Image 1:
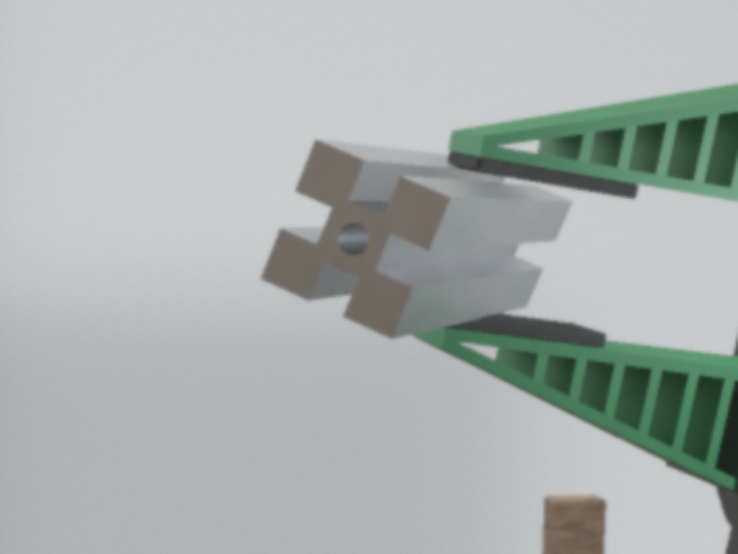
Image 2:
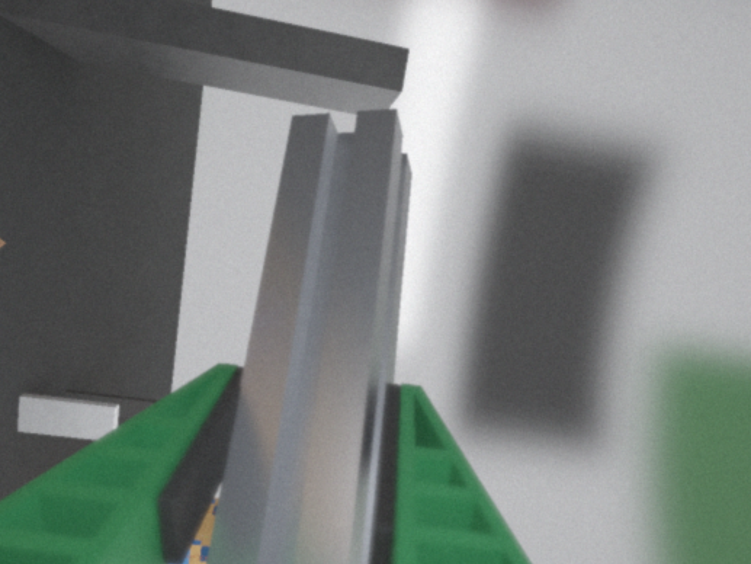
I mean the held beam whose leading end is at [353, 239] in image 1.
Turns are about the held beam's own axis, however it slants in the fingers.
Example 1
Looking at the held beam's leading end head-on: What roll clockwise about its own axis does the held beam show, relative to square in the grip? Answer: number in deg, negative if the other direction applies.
12.3
